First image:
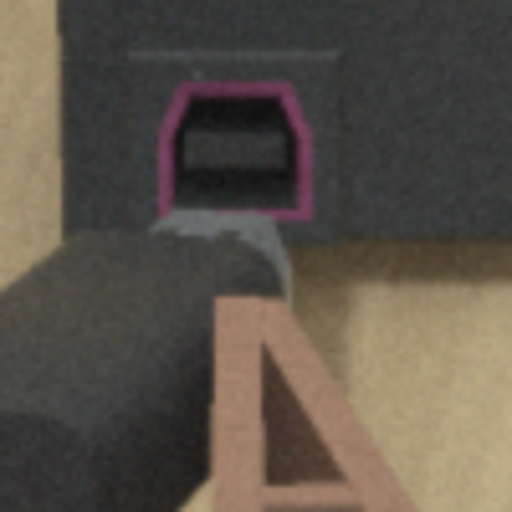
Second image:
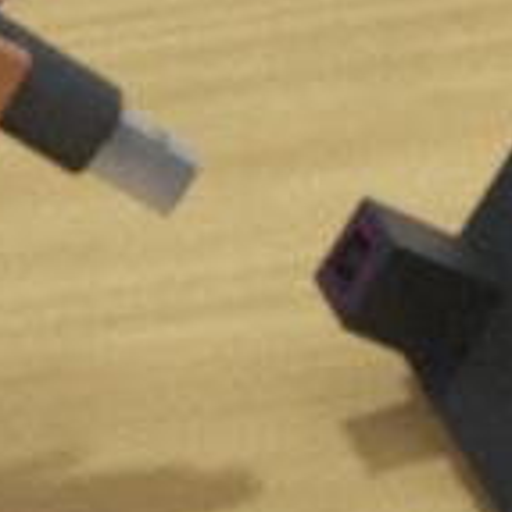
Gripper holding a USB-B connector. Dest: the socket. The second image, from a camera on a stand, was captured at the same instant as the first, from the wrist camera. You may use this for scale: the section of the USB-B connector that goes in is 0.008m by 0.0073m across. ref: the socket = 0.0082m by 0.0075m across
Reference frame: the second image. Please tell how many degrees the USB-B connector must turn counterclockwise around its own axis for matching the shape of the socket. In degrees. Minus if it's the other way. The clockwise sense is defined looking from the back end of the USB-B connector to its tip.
0

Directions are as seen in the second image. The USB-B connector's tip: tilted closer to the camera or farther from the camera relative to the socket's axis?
Closer

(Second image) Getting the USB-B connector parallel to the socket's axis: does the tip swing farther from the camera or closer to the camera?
Farther

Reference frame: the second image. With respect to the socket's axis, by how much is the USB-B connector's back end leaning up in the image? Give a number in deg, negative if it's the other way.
8

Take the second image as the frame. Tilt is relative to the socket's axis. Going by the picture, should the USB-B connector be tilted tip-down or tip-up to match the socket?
tip-up
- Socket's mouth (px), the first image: (235, 152)
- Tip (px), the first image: (223, 273)
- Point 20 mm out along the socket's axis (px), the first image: (234, 248)
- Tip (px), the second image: (183, 185)
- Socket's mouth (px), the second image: (351, 260)
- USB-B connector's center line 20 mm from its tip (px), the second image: (44, 99)
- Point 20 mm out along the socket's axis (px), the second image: (218, 202)
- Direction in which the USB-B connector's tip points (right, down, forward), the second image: [0.79, 0.55, 0.25]
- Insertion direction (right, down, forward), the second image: [0.77, 0.43, 0.47]
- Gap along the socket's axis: 25.0 mm
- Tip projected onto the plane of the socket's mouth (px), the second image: (350, 257)
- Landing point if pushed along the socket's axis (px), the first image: (225, 150)
